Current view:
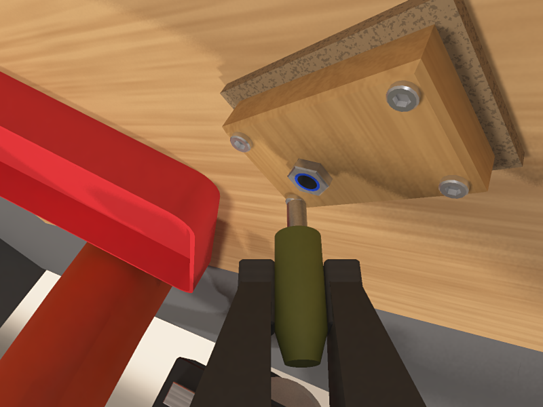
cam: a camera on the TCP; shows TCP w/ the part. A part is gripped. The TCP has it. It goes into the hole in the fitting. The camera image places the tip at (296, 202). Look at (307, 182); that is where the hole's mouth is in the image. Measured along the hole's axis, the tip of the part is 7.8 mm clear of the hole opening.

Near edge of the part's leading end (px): (297, 198)
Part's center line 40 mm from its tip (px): (301, 351)
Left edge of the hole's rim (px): (297, 177)
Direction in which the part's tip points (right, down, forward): [0.00, -0.83, 0.56]
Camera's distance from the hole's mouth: 11.8 cm
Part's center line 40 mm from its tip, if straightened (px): (229, 336)
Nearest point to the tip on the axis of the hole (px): (296, 203)
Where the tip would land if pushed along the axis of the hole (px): (306, 181)
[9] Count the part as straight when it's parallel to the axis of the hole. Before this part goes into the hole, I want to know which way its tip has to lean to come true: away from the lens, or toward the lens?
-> Toward the lens
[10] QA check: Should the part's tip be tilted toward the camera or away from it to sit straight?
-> The tip should be tilted 7° toward the camera.
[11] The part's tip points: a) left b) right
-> a
